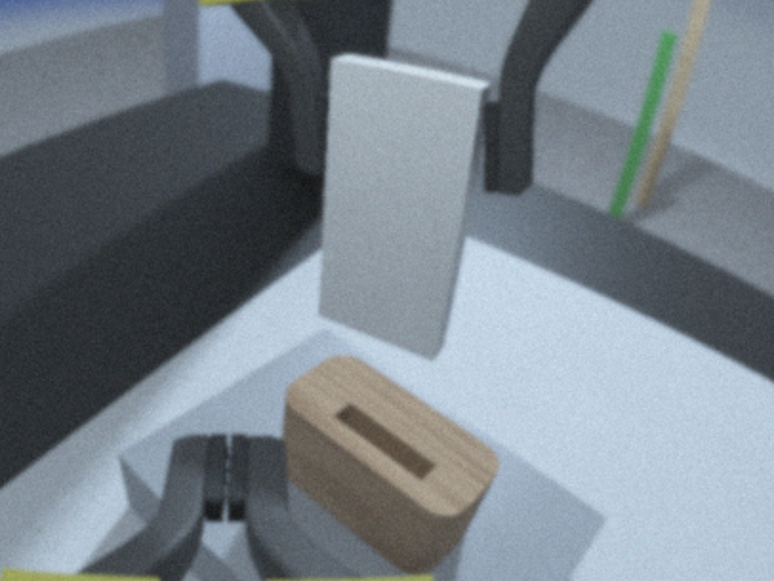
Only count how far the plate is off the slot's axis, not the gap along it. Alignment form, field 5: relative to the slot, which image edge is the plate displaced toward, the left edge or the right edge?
Left edge
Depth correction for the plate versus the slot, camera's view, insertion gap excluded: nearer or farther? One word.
nearer
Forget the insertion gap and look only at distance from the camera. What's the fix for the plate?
Move it toward the camera.
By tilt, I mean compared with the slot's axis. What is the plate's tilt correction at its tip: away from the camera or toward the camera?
The tip needs 1.9° away from the camera.
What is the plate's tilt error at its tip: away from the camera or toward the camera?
The tip is off by 1.9° toward the camera.
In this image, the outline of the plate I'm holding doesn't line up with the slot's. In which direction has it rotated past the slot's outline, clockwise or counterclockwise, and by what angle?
Counterclockwise, 11.3°.
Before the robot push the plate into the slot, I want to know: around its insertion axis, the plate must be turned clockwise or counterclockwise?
Clockwise
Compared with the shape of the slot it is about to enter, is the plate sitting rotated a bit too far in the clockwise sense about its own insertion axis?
No
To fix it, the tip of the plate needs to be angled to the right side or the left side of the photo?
It needs to be angled to the left side.
